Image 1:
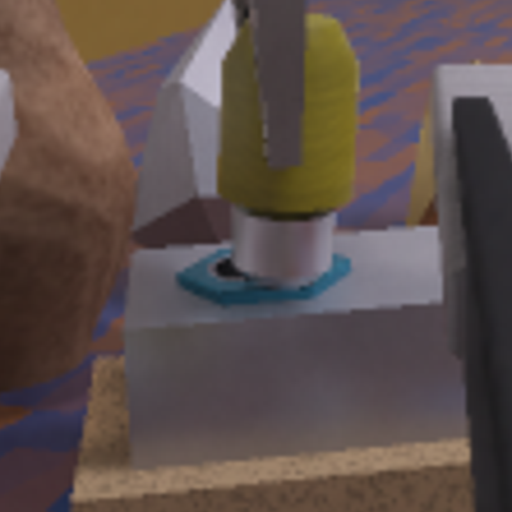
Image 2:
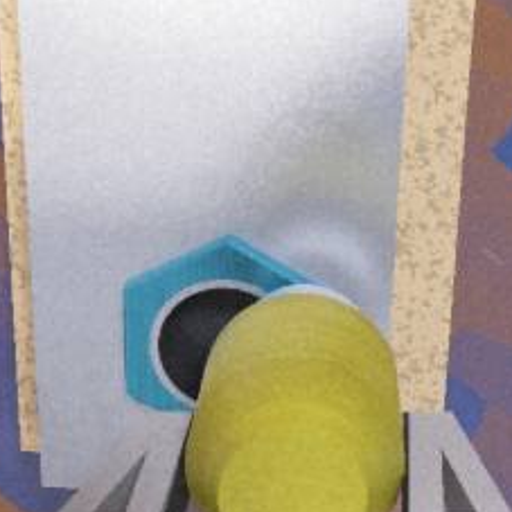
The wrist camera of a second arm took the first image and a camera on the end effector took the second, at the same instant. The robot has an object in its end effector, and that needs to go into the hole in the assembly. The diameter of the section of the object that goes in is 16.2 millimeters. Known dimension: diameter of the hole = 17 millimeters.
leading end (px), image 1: (280, 276)
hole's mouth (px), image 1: (264, 265)
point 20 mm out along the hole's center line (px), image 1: (256, 148)
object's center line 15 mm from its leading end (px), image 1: (285, 186)
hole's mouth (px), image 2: (226, 349)
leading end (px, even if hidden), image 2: (305, 340)
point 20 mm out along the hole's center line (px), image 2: (204, 431)
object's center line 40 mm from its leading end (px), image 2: (293, 487)
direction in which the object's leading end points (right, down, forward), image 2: [-0.04, -0.30, 0.95]
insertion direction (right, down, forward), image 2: [0.00, -0.40, 0.92]
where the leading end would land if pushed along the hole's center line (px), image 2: (305, 337)
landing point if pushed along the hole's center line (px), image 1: (281, 281)
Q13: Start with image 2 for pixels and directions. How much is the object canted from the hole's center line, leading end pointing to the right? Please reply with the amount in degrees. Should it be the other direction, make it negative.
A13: -1.2
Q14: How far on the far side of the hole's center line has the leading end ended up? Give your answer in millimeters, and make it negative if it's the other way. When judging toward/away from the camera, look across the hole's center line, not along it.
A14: -3.8
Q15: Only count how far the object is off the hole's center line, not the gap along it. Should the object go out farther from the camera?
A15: Yes
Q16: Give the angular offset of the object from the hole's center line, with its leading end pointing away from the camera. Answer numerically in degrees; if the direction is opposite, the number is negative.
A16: 6.2
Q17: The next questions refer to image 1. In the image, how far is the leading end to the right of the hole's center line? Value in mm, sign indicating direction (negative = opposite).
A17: 2.6
